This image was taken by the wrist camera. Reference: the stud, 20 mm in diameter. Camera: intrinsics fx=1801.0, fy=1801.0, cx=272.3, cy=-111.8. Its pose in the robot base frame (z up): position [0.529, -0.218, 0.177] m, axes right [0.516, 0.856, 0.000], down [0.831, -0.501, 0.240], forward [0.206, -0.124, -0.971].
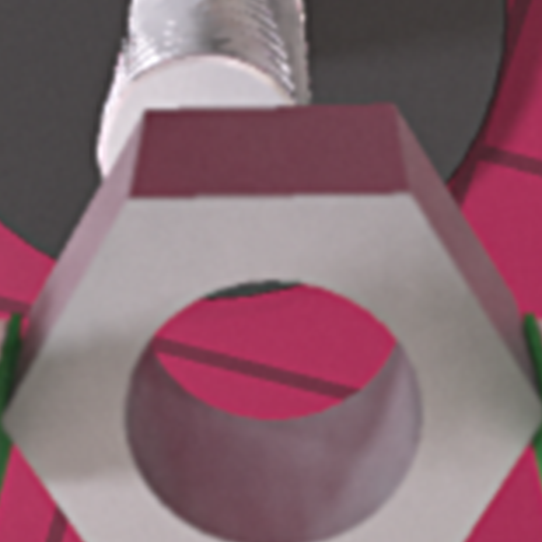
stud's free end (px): [204, 156]
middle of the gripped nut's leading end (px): [273, 301]
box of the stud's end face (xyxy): [106, 63, 302, 246]
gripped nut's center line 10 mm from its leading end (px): [273, 366]
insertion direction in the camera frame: [0.00, -0.24, 0.97]
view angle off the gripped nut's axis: 27 deg
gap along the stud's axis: 28.2 mm
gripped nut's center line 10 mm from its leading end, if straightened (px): [273, 366]
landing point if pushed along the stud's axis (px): [273, 159]
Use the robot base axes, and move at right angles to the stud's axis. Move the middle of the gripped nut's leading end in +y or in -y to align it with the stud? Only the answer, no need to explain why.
-y
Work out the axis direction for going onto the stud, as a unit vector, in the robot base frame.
[0.00, 0.00, -1.00]
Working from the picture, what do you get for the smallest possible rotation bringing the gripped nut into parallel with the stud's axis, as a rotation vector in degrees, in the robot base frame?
[0, 0, 0]
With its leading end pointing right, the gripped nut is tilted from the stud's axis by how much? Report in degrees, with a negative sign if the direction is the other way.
0
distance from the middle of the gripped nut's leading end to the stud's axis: 6.3 mm
